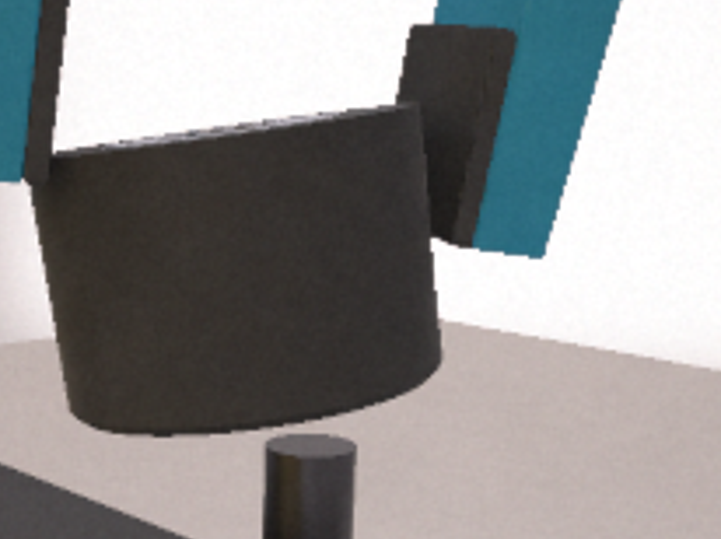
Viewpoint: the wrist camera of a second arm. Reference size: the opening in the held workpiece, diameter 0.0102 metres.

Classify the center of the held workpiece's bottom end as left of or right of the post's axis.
left
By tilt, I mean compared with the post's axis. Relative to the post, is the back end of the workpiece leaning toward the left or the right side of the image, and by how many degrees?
Toward the left side, 9 degrees
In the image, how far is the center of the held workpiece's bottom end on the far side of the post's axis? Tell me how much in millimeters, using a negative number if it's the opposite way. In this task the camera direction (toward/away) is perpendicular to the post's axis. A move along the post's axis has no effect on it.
-1.5
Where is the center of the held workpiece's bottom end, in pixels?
(256, 388)
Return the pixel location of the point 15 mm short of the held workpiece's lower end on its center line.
(231, 207)
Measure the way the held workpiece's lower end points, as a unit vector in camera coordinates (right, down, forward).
[0.13, 0.94, 0.32]
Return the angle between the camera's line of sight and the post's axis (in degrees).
75
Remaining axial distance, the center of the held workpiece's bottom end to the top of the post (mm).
5.1 mm
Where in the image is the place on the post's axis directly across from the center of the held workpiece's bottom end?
(312, 386)
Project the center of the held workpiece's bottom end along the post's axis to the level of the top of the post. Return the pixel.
(255, 447)
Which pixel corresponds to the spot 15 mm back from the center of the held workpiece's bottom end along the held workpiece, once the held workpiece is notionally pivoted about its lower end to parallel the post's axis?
(259, 205)
